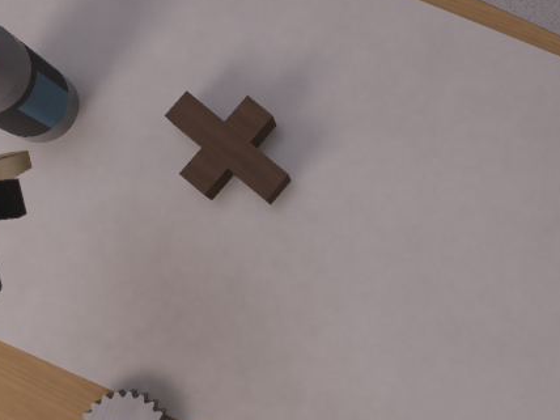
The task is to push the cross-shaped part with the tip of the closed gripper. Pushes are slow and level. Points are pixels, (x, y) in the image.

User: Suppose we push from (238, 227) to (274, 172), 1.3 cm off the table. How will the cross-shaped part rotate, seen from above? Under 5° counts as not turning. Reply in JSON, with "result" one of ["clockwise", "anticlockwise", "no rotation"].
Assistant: {"result": "anticlockwise"}
